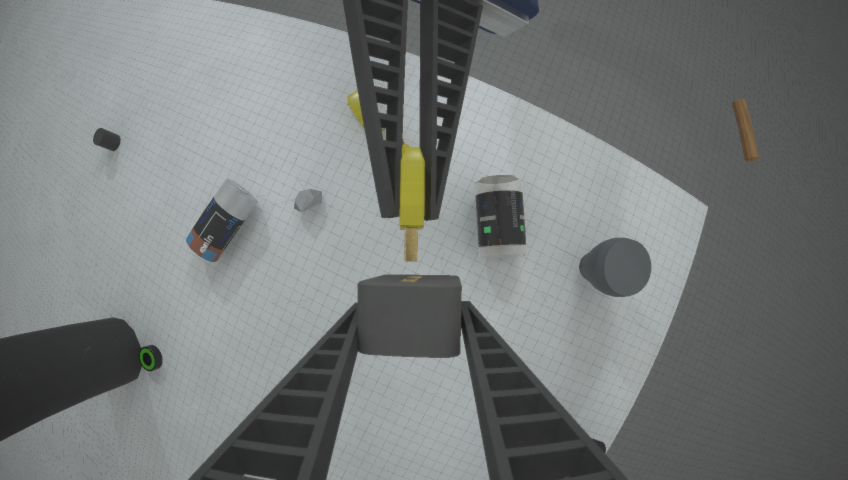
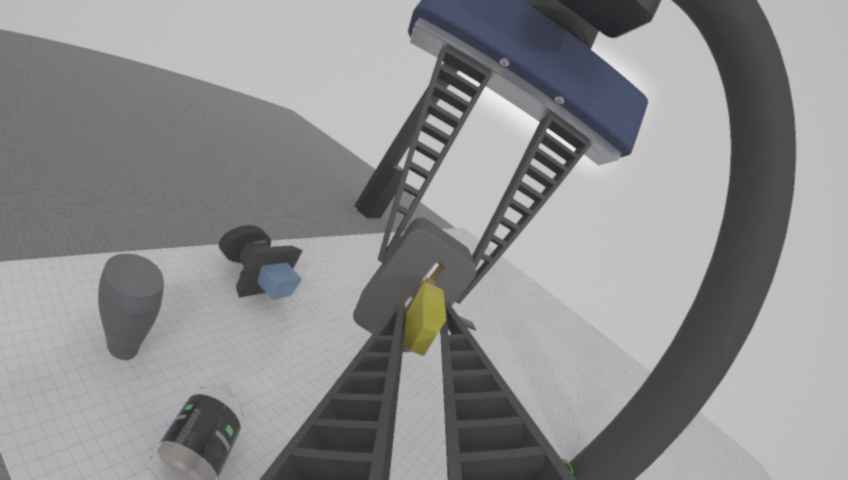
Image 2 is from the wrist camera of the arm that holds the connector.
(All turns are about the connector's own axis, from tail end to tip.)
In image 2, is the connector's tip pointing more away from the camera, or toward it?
Away

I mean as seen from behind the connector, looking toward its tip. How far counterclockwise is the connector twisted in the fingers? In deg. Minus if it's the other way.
-28

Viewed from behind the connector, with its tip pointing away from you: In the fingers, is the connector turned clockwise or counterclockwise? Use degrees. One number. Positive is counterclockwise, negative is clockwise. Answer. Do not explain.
-28

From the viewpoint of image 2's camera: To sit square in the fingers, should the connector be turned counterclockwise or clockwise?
Counterclockwise

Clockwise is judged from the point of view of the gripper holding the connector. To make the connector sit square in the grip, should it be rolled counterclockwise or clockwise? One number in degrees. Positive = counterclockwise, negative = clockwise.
28
